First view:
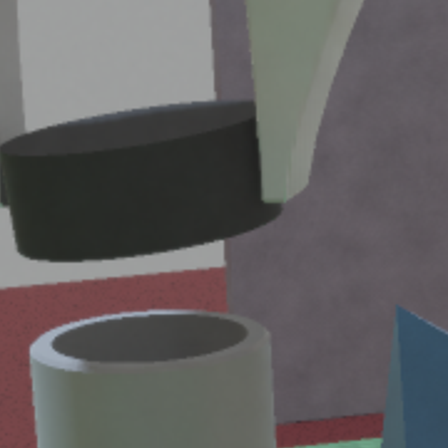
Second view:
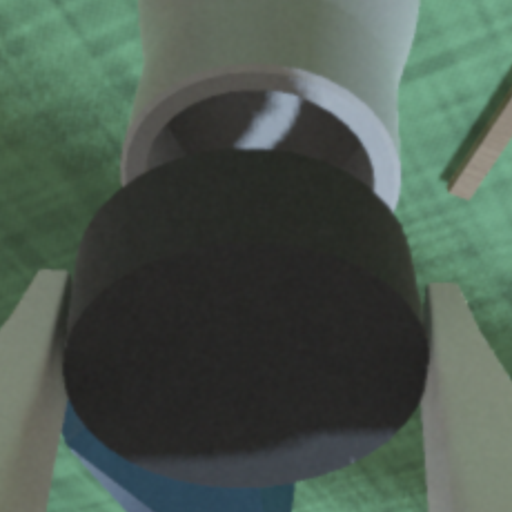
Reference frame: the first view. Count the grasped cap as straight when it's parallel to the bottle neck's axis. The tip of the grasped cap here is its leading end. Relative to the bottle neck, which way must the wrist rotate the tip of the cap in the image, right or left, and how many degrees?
Left, 5 degrees

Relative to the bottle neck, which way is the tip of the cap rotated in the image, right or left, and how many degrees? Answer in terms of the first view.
Right, 5 degrees

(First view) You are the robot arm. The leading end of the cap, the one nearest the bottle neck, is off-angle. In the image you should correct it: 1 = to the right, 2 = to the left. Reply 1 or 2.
2

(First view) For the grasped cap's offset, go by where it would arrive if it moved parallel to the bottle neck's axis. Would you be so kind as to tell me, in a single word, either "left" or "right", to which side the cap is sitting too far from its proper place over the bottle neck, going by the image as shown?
right

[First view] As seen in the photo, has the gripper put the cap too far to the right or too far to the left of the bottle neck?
It has put it too far to the right.

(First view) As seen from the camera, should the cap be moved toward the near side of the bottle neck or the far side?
near

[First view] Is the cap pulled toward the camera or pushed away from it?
pushed
